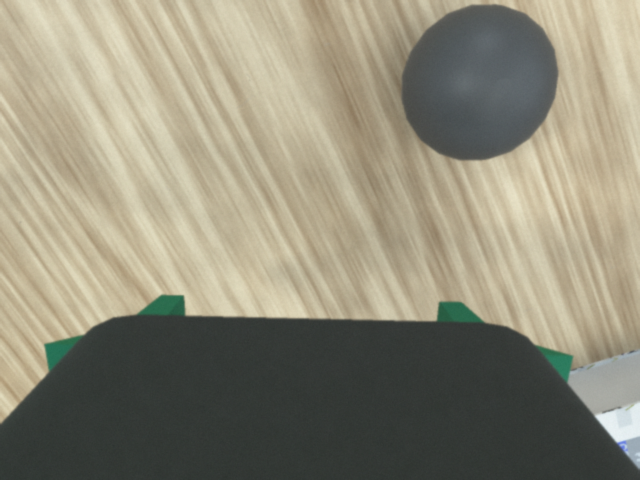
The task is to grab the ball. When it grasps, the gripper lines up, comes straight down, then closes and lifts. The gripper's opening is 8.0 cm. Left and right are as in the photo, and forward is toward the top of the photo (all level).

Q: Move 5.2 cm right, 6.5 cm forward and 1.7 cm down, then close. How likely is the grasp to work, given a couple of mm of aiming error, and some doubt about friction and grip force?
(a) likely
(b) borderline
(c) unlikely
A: b
